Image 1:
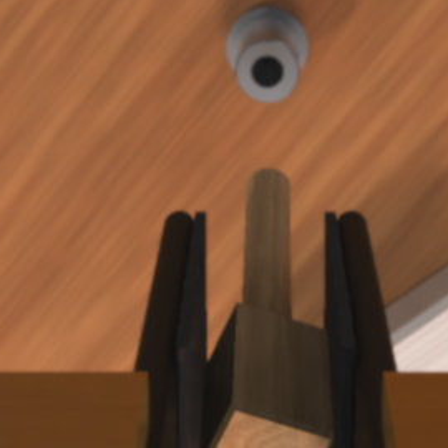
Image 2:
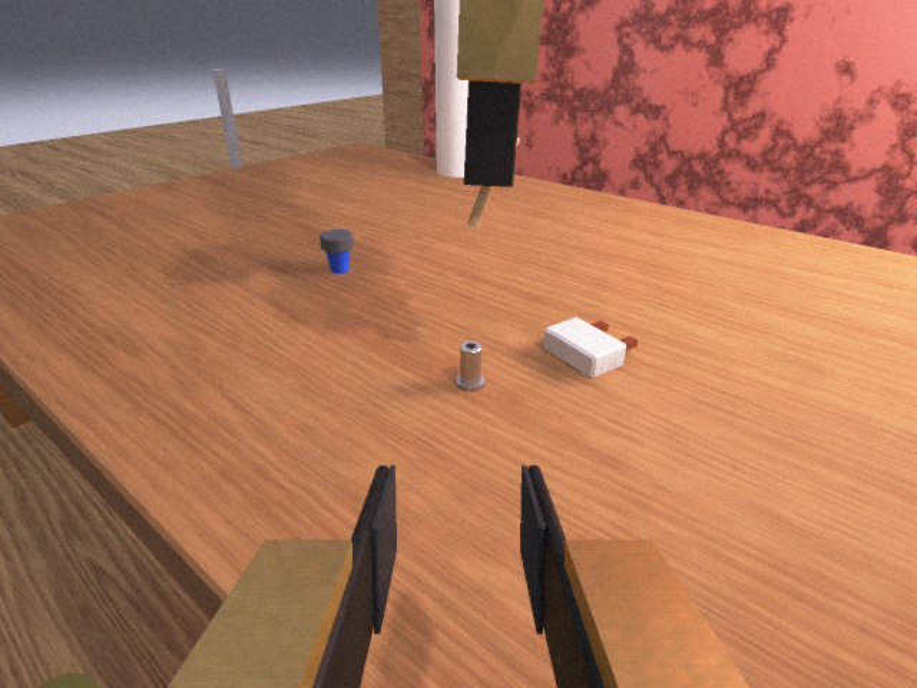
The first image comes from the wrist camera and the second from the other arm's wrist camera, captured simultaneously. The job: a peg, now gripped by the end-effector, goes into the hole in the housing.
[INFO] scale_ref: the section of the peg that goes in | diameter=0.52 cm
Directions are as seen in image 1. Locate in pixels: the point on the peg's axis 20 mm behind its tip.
[266, 299]

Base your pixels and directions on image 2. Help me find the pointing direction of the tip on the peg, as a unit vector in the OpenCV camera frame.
[-0.32, 0.81, 0.49]

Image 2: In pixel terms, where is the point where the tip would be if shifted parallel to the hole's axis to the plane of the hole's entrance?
[471, 345]

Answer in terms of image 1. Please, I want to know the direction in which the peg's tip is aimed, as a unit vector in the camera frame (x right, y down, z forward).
[0.01, -0.43, 0.90]

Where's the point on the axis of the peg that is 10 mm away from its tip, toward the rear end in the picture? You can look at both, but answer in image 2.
[480, 204]

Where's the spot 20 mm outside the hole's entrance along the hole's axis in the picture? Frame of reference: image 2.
[471, 310]

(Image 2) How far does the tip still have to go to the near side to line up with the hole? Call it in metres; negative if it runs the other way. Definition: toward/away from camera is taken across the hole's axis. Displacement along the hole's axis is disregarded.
0.0000

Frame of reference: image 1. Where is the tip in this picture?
[268, 186]

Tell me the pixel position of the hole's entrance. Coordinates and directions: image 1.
[267, 71]

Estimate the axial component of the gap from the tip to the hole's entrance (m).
0.0623

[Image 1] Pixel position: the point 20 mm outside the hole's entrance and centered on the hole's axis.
[267, 100]

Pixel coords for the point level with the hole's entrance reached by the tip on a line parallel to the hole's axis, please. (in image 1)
[267, 72]

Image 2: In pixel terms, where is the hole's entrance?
[471, 345]

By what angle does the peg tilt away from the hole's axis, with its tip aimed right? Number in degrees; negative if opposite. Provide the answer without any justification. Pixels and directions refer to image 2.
-19

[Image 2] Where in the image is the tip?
[472, 225]
